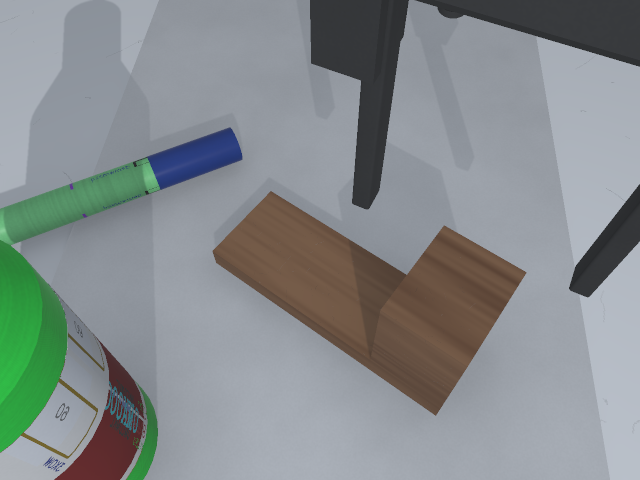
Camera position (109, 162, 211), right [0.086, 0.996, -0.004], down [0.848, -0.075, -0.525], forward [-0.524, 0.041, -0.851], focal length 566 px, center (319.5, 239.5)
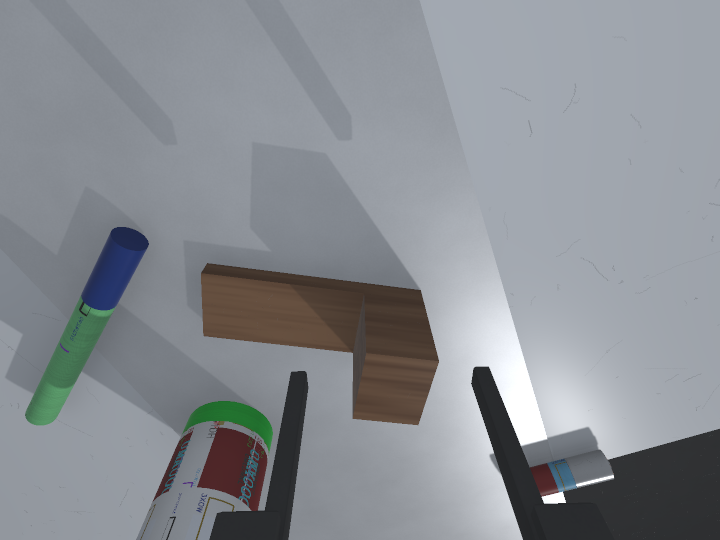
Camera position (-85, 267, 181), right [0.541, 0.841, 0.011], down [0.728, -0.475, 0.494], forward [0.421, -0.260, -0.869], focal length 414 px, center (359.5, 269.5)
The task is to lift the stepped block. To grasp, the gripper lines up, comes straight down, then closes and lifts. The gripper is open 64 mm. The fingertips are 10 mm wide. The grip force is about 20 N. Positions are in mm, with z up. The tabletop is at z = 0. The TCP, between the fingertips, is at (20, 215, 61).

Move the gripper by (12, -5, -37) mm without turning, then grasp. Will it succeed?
Yes

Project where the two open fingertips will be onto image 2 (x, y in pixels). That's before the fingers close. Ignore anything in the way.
(322, 344) and (455, 340)

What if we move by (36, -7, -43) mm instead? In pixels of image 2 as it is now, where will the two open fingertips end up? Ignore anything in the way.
(346, 367) and (469, 364)

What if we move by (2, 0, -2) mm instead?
(310, 379) and (472, 374)

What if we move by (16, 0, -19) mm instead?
(333, 369) and (476, 366)

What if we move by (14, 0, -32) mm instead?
(332, 348) and (467, 344)

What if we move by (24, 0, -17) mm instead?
(343, 385) and (485, 381)

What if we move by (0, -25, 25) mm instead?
(242, 460) and (423, 455)
